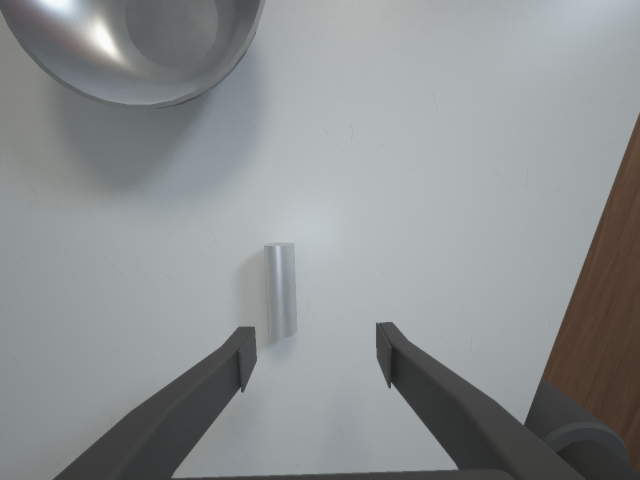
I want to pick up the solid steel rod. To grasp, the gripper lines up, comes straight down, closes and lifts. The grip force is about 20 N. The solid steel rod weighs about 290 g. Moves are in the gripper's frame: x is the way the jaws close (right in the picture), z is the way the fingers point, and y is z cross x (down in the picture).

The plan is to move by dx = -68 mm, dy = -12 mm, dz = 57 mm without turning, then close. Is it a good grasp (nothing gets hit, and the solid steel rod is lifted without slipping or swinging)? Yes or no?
No

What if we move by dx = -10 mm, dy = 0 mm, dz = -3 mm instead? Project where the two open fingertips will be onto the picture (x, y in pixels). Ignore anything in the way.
(238, 346) and (361, 343)

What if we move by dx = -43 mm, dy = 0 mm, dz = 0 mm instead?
(187, 345) and (307, 341)

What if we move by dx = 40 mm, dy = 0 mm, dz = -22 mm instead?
(321, 362) and (460, 358)

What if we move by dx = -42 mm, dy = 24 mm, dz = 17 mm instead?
(204, 364) and (311, 361)

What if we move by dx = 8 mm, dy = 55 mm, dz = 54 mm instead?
(284, 370) and (371, 368)

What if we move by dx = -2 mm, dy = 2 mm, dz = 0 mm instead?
(253, 346) and (372, 342)

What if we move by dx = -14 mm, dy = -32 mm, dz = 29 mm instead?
(245, 281) and (348, 278)
